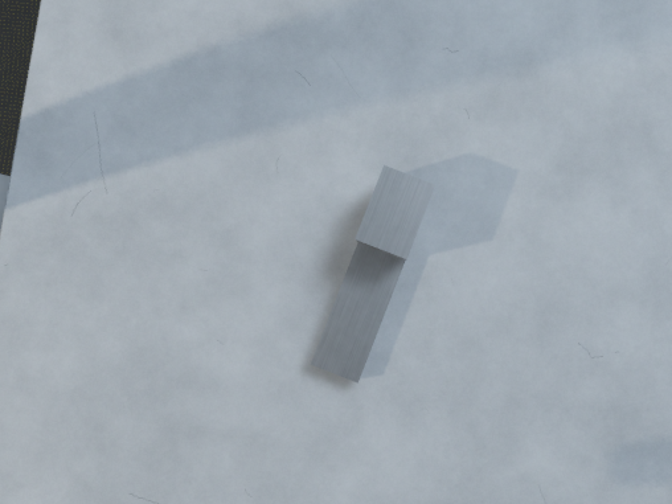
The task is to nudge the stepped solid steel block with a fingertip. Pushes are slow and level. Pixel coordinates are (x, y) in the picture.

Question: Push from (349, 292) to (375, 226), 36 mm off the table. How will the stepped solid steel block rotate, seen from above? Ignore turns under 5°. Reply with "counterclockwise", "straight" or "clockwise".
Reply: clockwise
